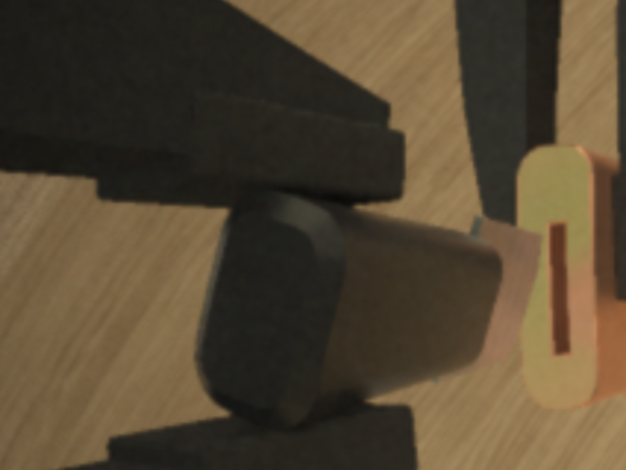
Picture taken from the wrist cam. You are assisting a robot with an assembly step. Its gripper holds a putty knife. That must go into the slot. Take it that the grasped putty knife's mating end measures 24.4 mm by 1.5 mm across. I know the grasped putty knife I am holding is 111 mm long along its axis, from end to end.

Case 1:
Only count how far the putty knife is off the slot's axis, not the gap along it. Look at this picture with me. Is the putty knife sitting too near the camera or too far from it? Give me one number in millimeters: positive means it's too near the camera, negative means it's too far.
-2.3 mm
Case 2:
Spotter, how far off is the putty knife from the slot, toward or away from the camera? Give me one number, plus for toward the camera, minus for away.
-2.3 mm
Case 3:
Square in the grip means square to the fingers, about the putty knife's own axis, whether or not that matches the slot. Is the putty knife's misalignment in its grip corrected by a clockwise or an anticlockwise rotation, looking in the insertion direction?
Anticlockwise
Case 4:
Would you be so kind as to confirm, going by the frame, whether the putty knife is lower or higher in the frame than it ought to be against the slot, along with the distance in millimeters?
Lower, 1.1 mm
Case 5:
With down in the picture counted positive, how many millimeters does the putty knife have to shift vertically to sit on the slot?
-1.1 mm
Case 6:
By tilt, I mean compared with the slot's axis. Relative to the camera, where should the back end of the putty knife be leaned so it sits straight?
Away from the camera
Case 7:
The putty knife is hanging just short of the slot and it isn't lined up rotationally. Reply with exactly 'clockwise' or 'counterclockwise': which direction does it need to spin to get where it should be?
counterclockwise
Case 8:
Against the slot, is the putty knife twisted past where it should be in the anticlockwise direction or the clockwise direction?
clockwise
